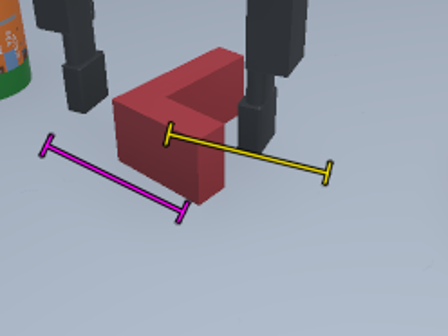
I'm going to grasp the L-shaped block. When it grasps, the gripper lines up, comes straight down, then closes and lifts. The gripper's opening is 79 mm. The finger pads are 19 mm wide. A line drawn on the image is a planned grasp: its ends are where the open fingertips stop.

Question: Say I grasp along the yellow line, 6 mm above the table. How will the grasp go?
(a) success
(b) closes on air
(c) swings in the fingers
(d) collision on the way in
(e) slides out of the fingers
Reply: d
